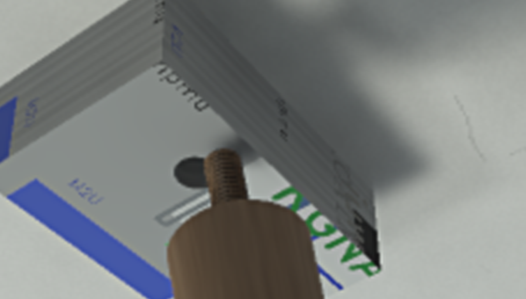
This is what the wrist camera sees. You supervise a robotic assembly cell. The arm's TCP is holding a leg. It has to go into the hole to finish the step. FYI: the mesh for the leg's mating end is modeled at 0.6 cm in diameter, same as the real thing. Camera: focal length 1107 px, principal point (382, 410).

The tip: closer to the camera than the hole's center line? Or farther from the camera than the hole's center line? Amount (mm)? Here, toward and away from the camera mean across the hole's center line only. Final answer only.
closer, 4.1 mm
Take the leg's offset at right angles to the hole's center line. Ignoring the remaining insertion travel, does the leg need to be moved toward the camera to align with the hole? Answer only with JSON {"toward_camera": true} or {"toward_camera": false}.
{"toward_camera": false}
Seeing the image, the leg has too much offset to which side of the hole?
The right
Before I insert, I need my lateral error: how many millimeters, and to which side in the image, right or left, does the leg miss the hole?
4.0 mm, right
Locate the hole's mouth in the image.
(196, 173)
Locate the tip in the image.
(222, 161)
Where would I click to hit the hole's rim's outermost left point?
(173, 172)
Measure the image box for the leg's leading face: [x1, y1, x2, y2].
[203, 147, 240, 175]
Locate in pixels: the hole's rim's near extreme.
(196, 156)
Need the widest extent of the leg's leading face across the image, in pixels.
37 px
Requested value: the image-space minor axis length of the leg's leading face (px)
27 px
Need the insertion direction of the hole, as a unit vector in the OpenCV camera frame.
[-0.08, -0.84, 0.54]
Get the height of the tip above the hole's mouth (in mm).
1.4 mm
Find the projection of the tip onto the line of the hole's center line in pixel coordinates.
(196, 179)
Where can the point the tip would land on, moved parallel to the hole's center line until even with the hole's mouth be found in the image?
(222, 155)
